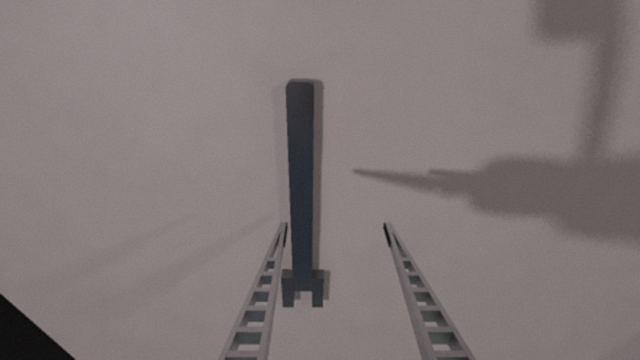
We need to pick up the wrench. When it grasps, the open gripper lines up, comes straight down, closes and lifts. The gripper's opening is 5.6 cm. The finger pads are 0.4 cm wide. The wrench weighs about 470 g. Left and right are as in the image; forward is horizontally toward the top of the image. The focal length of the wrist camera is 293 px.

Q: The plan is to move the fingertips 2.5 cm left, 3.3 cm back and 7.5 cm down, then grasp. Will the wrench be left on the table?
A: No.

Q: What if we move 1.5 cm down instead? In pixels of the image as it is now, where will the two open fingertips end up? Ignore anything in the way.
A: (290, 210) and (379, 210)

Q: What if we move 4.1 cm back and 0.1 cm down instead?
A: (291, 273) and (376, 273)

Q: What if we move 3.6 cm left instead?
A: (226, 225) and (322, 225)
